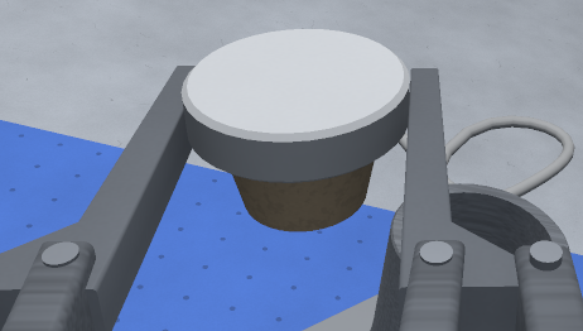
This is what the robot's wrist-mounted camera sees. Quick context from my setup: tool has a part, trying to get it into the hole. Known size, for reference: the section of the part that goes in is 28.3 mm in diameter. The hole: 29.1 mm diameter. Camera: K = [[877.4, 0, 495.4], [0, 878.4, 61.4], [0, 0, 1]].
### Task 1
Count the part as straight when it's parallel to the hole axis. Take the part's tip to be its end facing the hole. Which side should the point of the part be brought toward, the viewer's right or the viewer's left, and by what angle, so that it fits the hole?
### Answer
The viewer's left, 9°

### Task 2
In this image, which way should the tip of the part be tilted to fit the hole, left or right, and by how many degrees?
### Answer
Left, 9 degrees

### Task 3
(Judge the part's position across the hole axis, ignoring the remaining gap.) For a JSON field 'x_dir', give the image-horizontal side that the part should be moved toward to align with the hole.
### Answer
right

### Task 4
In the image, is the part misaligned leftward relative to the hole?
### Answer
Yes

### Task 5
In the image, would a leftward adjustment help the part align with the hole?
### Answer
No
